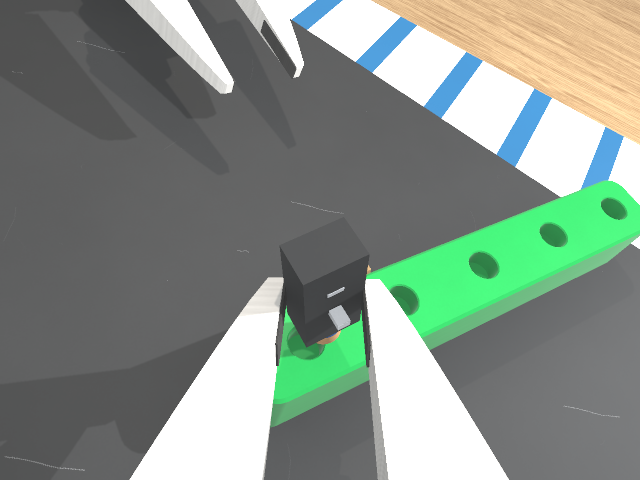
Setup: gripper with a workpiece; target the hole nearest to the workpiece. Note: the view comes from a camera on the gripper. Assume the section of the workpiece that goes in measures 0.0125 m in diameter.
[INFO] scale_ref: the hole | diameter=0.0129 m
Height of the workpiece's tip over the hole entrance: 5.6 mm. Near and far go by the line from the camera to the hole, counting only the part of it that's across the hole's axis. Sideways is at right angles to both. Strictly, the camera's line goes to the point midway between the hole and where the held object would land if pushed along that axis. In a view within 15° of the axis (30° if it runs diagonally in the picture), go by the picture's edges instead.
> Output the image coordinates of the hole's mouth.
[306, 341]
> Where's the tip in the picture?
[323, 328]
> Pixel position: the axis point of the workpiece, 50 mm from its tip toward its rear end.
[324, 251]
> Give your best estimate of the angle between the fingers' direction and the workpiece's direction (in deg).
62°
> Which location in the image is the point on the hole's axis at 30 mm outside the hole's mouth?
[322, 303]
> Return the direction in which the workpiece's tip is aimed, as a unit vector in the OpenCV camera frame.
[-0.01, 0.55, 0.84]
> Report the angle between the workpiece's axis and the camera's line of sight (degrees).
24°
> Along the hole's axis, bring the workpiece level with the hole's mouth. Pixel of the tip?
[320, 334]
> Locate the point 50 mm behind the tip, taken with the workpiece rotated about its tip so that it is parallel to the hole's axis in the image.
[358, 253]
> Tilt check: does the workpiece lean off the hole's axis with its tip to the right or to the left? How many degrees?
Right, 10°
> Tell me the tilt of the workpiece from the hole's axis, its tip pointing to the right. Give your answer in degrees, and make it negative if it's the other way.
10
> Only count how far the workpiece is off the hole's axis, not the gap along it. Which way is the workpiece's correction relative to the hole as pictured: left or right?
Left
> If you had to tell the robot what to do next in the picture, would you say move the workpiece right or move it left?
I'd say move it left.
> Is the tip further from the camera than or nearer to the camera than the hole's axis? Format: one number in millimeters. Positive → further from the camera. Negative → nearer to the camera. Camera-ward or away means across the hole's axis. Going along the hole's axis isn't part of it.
4.8
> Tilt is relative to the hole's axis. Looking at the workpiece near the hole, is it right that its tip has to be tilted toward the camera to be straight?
Yes
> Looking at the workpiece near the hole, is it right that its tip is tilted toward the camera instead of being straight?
No
